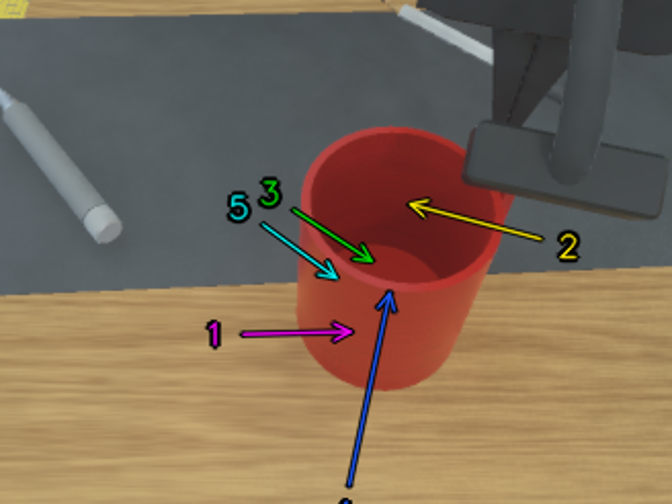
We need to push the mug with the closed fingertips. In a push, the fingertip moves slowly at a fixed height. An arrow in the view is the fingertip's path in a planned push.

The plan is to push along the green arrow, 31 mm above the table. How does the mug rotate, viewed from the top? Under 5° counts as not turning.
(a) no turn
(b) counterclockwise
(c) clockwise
a
